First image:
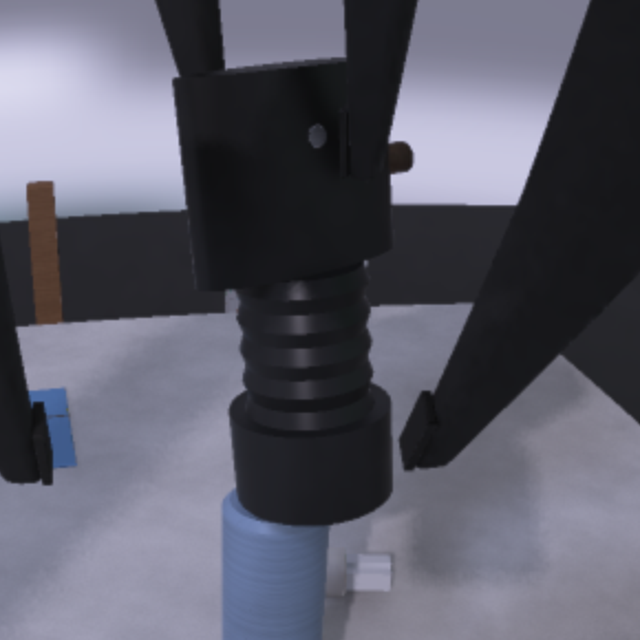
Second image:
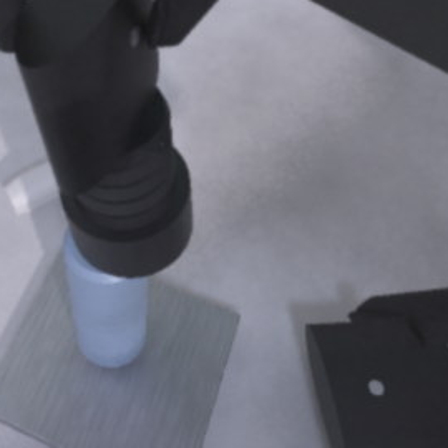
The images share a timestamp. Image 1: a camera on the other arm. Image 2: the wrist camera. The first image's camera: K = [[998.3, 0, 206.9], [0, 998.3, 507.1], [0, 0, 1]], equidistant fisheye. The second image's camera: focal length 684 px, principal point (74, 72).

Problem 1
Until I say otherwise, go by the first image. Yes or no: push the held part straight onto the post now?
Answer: No. Tilt the held part's top 5° to the right, pivoting on its leading end. Move the held part 9 mm to the left. Then push it straight on.
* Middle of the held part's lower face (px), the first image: (314, 488)
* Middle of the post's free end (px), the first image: (276, 498)
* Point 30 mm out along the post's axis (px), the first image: (279, 380)
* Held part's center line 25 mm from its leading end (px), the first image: (308, 388)
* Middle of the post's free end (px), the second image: (105, 239)
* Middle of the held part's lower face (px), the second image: (131, 221)
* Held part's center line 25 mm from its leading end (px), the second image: (122, 175)
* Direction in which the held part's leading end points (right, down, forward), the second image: [0.16, 0.66, 0.73]
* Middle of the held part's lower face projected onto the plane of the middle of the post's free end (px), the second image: (131, 227)
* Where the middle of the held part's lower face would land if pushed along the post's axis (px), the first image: (314, 501)
